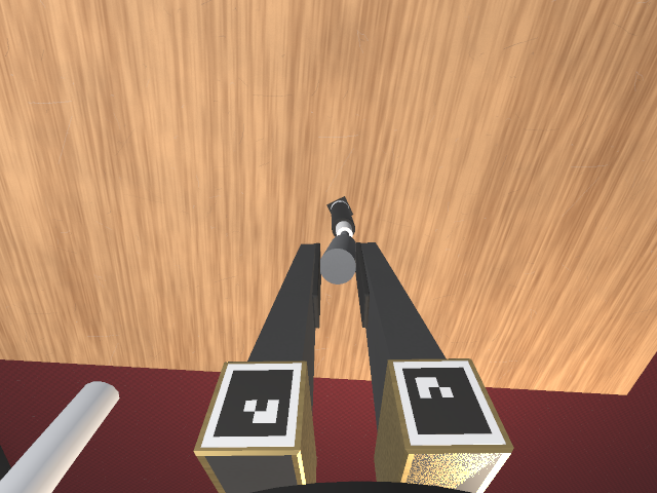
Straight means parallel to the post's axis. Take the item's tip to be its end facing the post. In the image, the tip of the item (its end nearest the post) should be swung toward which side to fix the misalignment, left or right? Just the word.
left

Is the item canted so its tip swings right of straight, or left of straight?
Right

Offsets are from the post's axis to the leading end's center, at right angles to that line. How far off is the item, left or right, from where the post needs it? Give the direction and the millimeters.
2 mm left

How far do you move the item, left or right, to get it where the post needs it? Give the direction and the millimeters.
2 mm right

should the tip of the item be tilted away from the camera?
no

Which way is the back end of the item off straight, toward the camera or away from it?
Toward the camera, by 10°.

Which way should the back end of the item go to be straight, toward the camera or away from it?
Away from the camera, by 10°.
